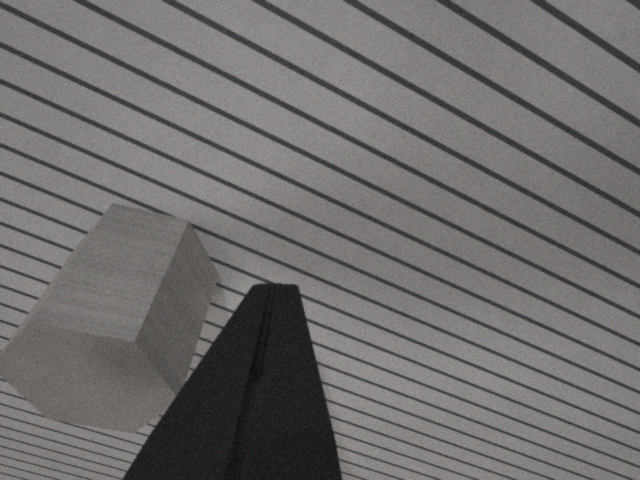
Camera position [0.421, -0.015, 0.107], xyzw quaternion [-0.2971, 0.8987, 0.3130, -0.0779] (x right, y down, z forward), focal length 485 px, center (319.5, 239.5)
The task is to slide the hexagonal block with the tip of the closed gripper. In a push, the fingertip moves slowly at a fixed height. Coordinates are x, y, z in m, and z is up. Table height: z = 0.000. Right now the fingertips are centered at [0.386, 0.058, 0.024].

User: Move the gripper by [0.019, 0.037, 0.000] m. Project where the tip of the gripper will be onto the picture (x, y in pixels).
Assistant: [141, 338]

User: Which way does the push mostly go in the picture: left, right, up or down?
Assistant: left

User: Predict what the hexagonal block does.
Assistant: It slides, and turns clockwise by about 25° (seen from above).

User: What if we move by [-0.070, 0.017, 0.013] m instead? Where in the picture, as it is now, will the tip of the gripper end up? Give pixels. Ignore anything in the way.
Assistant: [449, 467]
